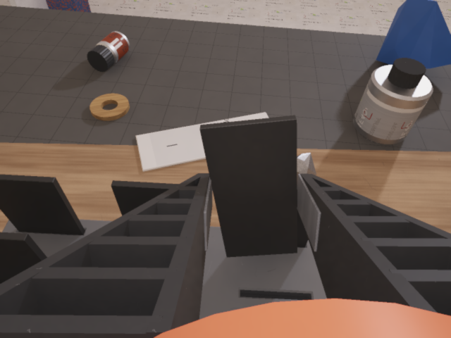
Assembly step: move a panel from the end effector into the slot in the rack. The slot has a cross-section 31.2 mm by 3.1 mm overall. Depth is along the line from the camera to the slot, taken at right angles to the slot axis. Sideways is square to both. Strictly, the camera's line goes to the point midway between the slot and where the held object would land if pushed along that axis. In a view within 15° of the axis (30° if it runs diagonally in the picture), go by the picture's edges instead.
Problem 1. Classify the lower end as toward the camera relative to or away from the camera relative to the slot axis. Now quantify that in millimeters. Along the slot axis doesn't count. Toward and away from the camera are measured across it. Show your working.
Lower end at (261, 253), slot at (275, 294)
Gap along the axis ≈ 9.4 mm
Pushed straight in, it lands at (259, 262)
Its miss has a component of 24.4 px away from the camera
Scale that way ≈ 2.1 px/mm
Offset = 24.4 / 2.1 = 11.6 mm
Answer: 11.6 mm away
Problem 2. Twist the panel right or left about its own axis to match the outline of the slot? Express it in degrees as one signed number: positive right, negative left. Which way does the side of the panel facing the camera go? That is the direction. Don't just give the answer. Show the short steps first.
Across its lower end, its midline runs from (226, 255) to (297, 250)
Matched to the slot, that would run from (226, 254) to (297, 251)
So it's rolled about 1° right
Answer: -1
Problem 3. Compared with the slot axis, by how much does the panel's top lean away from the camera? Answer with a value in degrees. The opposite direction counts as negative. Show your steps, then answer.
Lower end at (261, 253)
50 mm back along its center line: (251, 162)
If it were straight, that would be at (278, 181)
The difference has a component of 14.1 px away from the camera
At about 2.24 px/mm, that's 14.1 / 2.24 = 6.3 mm
Its top leans asin(6.3 / 50) = 7° that way, so its lower end points toward the camera
Answer: +7
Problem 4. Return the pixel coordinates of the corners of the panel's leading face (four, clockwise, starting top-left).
(226, 252), (296, 248), (297, 253), (226, 257)
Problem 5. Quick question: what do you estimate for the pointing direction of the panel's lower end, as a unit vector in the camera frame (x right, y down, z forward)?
[0.13, 0.78, 0.61]
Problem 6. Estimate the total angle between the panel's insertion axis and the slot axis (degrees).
15
